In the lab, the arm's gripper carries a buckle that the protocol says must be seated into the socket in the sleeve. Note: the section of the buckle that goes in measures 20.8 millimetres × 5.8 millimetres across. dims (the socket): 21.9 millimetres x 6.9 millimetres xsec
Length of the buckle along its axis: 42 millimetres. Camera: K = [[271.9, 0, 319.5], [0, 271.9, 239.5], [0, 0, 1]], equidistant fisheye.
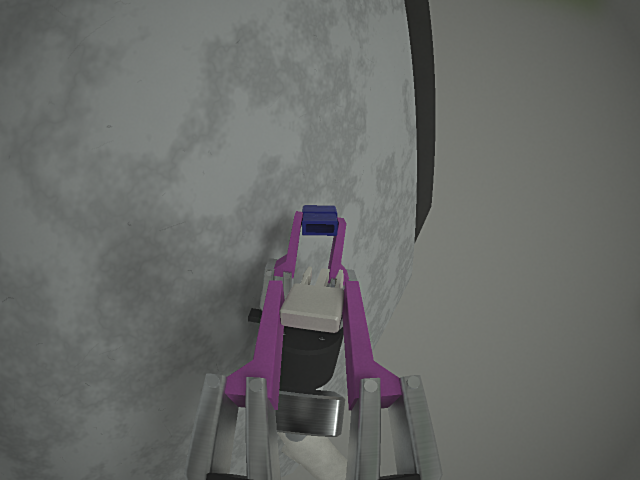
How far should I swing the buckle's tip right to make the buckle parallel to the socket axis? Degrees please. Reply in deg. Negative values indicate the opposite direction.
-11
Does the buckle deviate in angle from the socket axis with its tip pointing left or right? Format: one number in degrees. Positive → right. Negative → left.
11
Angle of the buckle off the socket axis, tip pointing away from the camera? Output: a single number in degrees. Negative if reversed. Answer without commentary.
1
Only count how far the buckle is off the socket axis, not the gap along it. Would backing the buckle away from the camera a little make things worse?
Yes
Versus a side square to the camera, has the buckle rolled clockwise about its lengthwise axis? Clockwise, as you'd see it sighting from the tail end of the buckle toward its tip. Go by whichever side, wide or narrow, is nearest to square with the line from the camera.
No
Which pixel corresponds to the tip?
(325, 273)
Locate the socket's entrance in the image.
(319, 228)
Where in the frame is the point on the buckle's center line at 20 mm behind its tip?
(318, 293)
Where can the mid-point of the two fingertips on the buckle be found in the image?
(313, 294)
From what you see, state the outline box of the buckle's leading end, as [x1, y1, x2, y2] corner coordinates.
[308, 266, 343, 279]
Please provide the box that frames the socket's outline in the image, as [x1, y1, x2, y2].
[305, 224, 334, 232]
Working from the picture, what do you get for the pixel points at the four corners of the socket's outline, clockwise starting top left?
(305, 224), (334, 224), (334, 232), (305, 232)
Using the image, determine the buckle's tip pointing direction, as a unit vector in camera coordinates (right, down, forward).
[0.18, -0.36, 0.91]
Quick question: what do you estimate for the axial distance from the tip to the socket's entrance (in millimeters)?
67.0
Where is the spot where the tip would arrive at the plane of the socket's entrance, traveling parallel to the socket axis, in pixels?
(322, 230)
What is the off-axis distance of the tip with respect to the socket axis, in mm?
2.4
